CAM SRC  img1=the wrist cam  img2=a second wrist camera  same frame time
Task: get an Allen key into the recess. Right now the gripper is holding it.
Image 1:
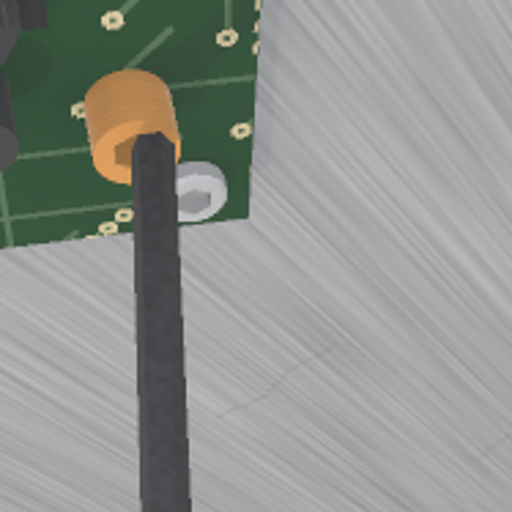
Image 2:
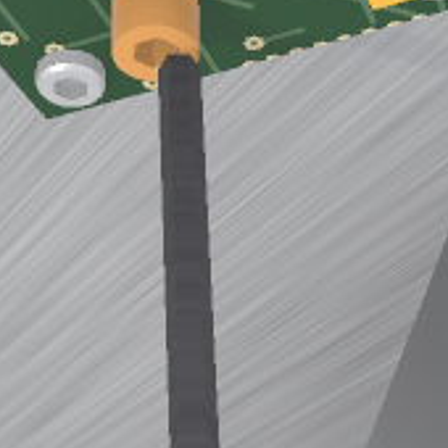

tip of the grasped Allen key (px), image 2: [179, 66]
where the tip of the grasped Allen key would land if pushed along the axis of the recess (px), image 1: [151, 137]
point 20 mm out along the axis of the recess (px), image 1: [177, 357]

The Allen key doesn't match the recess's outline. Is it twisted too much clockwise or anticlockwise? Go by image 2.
clockwise

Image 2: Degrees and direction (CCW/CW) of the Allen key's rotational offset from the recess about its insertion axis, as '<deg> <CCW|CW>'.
20.7 CW
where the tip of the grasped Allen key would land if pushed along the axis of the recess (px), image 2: [179, 57]

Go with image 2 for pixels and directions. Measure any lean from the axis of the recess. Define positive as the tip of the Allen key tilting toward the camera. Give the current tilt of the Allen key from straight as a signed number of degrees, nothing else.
-8.6

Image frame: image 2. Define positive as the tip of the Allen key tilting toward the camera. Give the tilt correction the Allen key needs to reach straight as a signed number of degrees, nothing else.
8.6
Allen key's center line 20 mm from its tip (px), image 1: [160, 343]
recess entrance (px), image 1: [137, 153]
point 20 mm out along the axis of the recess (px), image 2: [158, 265]

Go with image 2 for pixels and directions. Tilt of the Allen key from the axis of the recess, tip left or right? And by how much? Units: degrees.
0.8° left
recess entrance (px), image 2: [155, 54]
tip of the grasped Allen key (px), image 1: [152, 145]
